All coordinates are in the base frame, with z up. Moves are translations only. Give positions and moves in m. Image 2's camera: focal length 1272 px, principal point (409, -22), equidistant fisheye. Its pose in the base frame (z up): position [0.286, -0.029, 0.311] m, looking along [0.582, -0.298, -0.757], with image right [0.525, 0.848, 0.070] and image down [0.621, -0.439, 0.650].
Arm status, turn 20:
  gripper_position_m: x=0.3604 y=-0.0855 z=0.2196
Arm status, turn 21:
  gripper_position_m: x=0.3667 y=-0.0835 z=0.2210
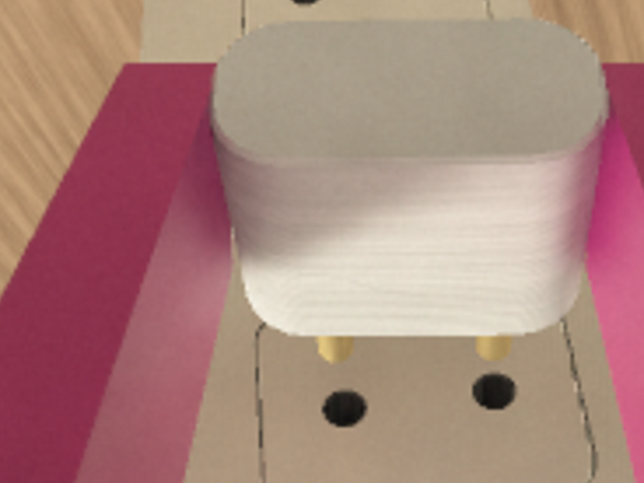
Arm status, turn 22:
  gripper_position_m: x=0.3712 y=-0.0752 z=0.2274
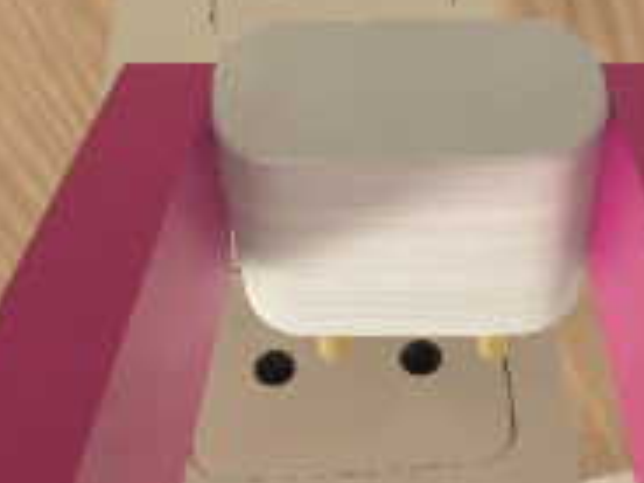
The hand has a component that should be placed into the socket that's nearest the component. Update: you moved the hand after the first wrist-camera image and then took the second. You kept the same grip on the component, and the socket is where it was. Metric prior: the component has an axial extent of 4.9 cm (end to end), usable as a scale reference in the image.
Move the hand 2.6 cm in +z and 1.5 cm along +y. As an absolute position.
x=0.3712 y=-0.0602 z=0.2534
